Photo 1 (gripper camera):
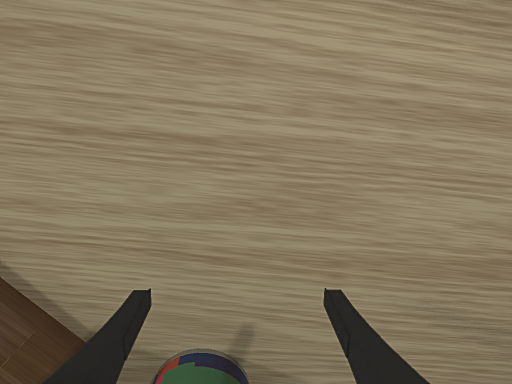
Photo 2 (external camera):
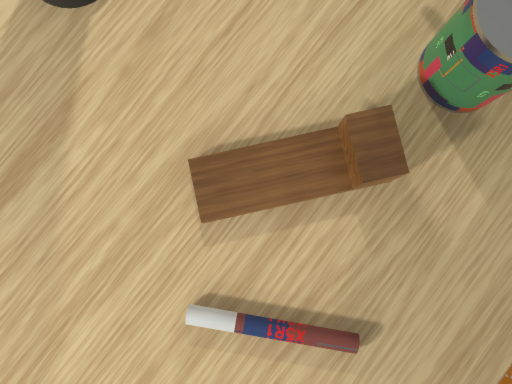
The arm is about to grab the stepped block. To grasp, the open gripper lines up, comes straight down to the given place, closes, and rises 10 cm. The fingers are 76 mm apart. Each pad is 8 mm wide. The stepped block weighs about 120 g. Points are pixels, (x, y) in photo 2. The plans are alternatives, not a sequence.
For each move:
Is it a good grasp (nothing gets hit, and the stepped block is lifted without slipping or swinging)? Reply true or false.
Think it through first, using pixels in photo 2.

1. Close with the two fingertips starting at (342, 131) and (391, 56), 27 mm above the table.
Way in: a finger hits the stepped block at (347, 123).
Answer: false

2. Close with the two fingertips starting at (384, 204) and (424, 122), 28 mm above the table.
Way in: clear.
The fingers overlap it by 23 mm from their tips.
They only catch its edge, so the first finger pushes it aside.
Answer: false
